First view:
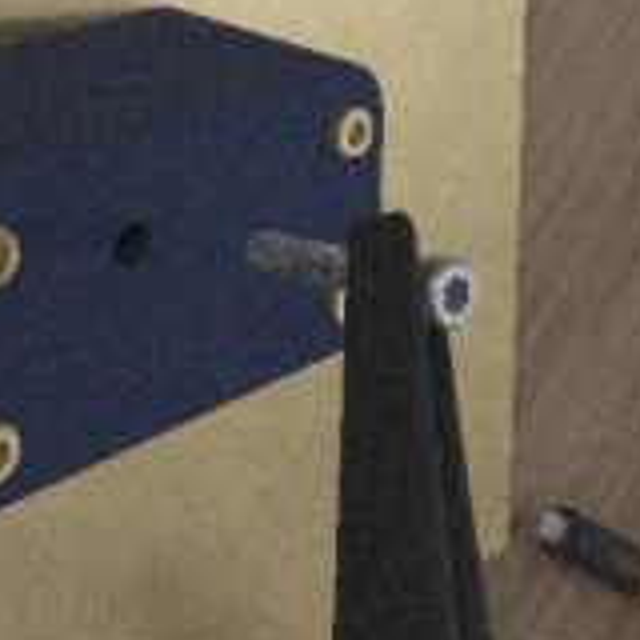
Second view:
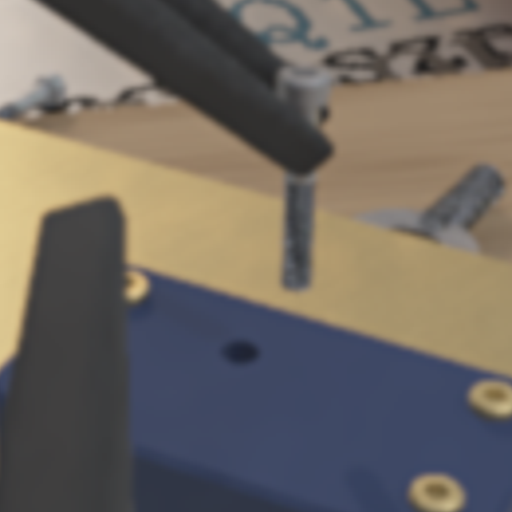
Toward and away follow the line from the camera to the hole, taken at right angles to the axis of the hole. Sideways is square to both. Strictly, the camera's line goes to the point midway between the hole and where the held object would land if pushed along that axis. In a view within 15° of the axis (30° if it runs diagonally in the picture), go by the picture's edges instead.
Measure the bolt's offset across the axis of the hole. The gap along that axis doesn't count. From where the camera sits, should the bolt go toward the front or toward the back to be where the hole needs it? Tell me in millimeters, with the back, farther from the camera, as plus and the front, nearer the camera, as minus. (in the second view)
+1 mm
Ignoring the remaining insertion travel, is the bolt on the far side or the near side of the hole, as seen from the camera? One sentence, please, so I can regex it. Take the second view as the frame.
It is on the near side.
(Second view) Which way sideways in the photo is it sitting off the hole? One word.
right
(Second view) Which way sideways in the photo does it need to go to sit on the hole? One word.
left
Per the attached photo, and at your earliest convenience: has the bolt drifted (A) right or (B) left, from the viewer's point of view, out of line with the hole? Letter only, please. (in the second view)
A
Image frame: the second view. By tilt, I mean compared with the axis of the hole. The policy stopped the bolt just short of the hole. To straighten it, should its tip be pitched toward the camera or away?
Its tip should be pitched away from the camera.
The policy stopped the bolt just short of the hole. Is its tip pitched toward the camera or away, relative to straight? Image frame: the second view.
Its tip is pitched toward the camera.
